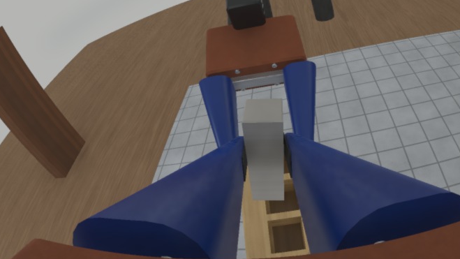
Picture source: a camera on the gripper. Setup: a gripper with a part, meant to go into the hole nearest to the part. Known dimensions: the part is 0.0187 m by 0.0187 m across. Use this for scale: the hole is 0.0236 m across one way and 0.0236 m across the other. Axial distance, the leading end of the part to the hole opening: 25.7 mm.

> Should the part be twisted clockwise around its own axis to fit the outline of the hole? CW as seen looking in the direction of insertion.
no
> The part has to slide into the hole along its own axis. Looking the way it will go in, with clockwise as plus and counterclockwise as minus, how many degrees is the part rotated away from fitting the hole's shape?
+6°
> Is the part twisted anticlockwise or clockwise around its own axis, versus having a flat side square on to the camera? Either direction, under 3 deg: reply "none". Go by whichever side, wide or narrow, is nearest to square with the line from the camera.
clockwise
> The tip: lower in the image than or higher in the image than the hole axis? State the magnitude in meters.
lower, 0.001 m
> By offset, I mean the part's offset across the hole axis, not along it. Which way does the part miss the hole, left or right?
left
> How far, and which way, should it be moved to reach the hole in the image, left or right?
6 mm right
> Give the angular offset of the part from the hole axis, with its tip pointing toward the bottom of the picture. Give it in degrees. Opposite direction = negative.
23
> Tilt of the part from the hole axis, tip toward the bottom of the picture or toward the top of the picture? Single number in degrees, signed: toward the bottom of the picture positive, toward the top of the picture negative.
23
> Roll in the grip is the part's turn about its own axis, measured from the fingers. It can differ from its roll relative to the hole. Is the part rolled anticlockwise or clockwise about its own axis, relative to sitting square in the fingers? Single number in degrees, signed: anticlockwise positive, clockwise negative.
-5
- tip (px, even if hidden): [268, 188]
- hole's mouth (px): [281, 196]
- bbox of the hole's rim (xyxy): [262, 178, 300, 214]
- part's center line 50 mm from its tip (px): [264, 127]
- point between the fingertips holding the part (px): [265, 143]
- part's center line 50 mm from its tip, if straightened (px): [257, 162]
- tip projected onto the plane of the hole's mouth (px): [272, 197]
